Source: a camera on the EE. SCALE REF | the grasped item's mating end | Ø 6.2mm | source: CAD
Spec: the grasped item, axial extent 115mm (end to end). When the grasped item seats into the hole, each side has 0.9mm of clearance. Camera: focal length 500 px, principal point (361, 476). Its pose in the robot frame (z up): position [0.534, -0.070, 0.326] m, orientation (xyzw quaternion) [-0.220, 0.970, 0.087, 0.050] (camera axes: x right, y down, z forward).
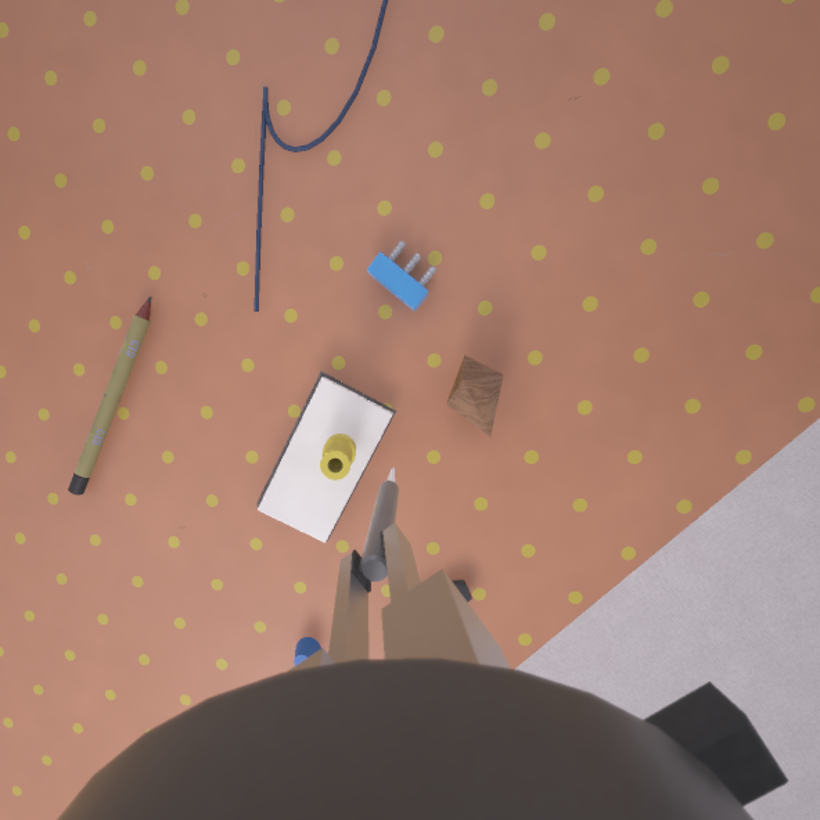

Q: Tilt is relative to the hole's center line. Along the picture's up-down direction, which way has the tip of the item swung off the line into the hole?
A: Upward

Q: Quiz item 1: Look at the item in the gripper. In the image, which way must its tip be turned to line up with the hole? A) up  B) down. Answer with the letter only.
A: B

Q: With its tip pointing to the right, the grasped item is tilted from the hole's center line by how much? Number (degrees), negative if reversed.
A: 6.0

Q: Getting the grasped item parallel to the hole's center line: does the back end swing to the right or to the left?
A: right

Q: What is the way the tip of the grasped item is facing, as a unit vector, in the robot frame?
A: [0.08, -0.12, -0.99]

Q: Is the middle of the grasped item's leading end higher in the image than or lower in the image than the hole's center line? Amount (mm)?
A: 1.2 mm lower

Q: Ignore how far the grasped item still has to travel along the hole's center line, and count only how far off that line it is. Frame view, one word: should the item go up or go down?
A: up

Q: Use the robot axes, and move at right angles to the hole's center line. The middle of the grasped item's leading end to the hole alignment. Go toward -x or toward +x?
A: +x

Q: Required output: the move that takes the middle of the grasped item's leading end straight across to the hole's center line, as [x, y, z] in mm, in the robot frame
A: [28.1, 11.7, 4.0]

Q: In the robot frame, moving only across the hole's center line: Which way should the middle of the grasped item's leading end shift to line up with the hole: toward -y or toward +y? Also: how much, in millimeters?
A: 11.7 mm +y

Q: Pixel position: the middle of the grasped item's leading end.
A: (393, 468)

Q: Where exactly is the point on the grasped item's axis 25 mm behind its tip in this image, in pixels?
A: (390, 482)

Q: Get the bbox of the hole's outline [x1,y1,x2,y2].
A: [327, 458, 342, 472]

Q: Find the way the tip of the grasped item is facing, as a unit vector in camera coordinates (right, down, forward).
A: [0.11, -0.29, 0.95]

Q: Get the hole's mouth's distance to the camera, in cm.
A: 26.5 cm

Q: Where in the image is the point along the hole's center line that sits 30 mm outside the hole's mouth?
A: (331, 477)

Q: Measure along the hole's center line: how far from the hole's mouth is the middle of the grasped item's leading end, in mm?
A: Can't tell exactly when looking along the axis: roughly 0 to 12 mm. A look from the side would settle it.

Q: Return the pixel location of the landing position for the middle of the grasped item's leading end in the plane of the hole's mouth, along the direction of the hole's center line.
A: (393, 467)

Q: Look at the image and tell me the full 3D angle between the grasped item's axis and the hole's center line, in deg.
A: 7.5
